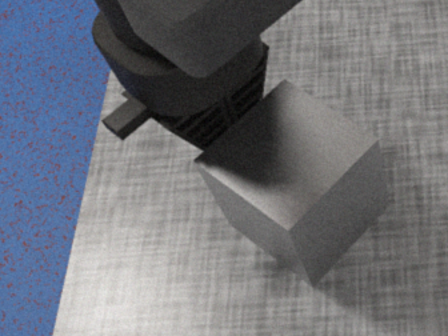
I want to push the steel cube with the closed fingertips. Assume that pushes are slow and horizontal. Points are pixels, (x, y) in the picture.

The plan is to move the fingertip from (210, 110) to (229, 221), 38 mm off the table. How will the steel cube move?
It slides, and turns counterclockwise by about 40° (seen from above).

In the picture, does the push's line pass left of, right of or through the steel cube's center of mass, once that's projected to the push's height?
Left of it

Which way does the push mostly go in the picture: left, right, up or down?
down
